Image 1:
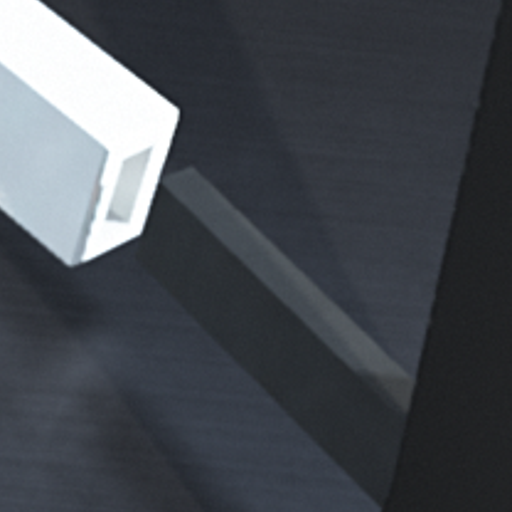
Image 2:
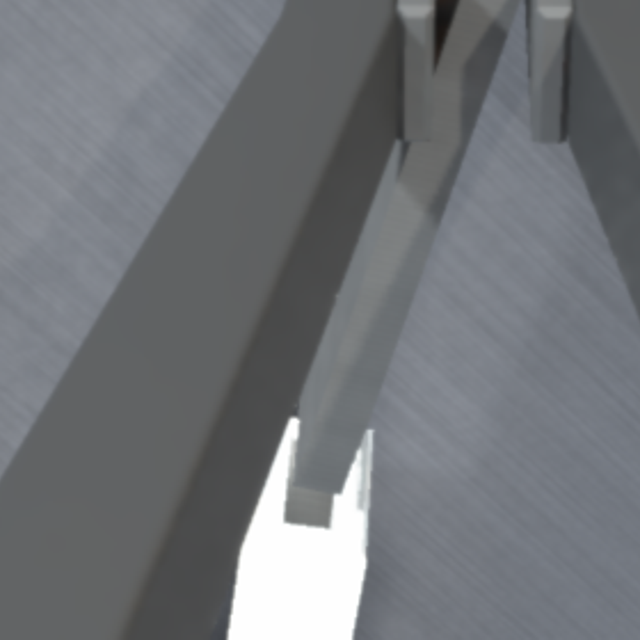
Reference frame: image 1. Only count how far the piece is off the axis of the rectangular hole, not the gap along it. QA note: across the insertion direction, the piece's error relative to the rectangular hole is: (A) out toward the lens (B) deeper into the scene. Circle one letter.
A
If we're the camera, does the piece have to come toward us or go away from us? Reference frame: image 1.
away from us
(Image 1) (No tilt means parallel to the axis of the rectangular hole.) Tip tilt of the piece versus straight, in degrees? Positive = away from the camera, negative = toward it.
+5°
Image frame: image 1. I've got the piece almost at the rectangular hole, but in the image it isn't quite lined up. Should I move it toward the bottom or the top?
bottom
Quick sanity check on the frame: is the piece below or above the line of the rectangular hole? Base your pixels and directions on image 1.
Above
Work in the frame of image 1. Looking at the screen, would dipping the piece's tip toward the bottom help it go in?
Yes
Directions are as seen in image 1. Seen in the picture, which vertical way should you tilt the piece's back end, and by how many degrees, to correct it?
Up, 5°
